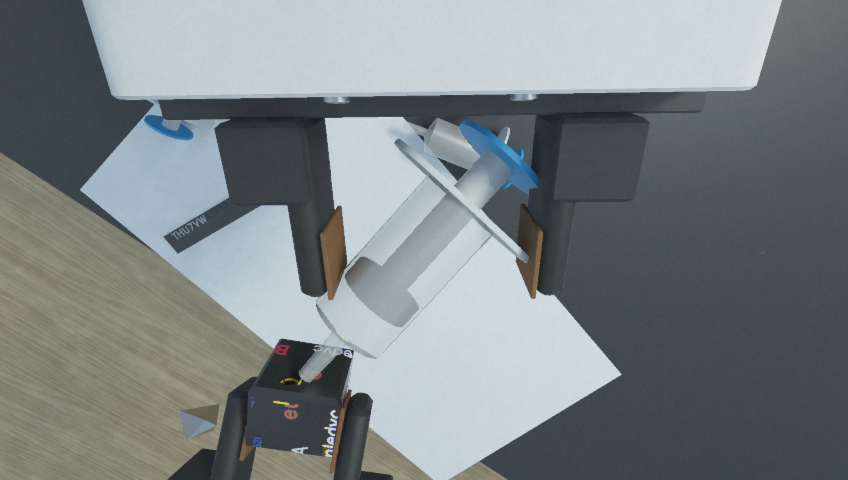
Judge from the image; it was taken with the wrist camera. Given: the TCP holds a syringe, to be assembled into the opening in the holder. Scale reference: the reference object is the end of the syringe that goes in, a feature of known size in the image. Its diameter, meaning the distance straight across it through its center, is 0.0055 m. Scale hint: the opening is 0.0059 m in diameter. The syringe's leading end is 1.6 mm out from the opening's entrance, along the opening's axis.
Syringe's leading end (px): [305, 376]
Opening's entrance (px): [290, 377]
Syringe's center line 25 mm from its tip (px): [364, 311]
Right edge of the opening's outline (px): [301, 377]
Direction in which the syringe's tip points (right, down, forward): [-0.67, 0.74, 0.08]
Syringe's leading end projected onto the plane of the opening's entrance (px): [304, 380]
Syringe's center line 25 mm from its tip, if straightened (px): [313, 297]
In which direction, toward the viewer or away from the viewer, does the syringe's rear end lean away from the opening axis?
Away
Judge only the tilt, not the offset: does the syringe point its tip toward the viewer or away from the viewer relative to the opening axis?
Toward
